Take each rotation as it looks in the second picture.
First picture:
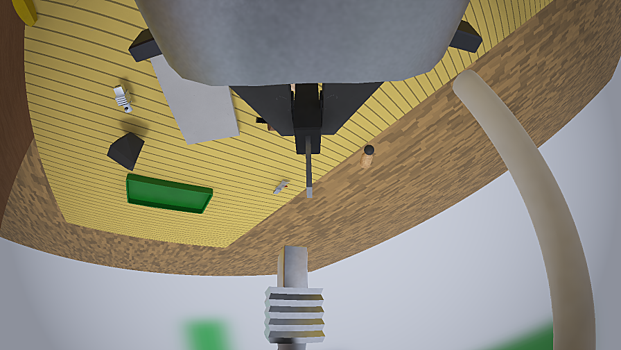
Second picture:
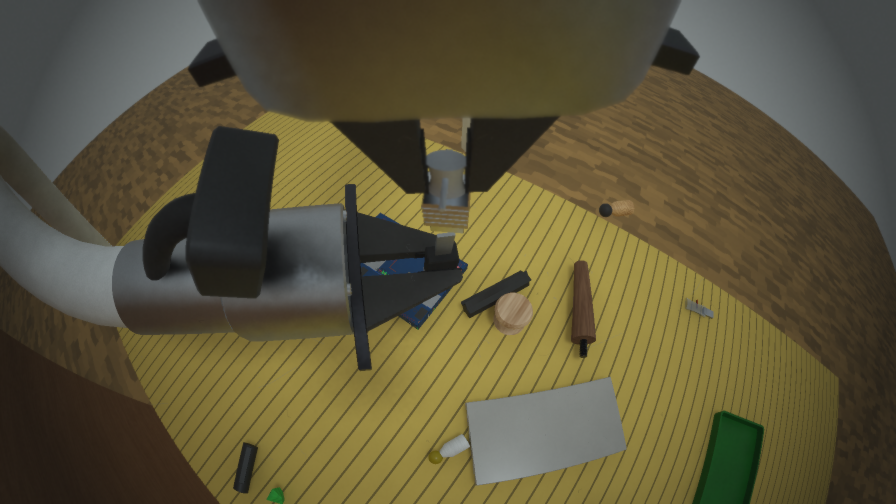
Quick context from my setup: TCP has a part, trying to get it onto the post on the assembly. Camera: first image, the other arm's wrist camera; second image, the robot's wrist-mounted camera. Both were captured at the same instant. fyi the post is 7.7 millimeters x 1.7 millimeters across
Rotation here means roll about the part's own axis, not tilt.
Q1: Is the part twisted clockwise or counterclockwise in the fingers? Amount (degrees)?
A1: clockwise, 7 degrees
